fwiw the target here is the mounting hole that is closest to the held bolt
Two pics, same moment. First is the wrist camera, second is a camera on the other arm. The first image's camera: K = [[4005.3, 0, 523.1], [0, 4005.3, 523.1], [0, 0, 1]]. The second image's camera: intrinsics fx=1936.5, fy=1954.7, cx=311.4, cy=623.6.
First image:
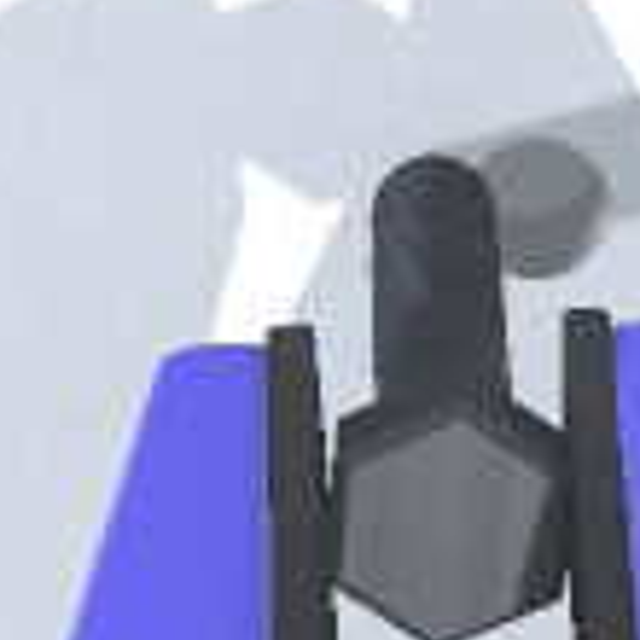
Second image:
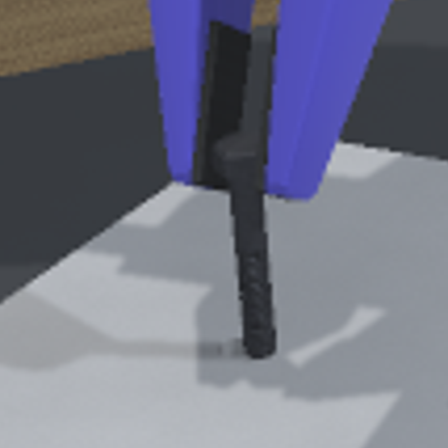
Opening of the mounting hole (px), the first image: (536, 209)
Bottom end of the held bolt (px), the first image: (432, 211)
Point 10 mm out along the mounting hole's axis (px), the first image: (547, 294)
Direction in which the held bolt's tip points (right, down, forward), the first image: [-0.04, -0.39, 0.92]
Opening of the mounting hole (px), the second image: (236, 348)
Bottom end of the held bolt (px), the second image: (260, 351)
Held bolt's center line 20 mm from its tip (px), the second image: (249, 226)
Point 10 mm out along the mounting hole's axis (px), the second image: (230, 287)
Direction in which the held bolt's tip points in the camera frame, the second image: [0.07, 0.80, 0.59]
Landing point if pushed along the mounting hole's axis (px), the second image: (261, 352)
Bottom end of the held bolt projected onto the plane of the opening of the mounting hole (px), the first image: (432, 210)
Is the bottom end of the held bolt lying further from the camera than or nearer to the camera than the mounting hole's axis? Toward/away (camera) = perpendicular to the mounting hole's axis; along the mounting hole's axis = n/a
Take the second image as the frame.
Nearer
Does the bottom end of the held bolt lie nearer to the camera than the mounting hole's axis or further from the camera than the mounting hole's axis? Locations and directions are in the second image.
Nearer
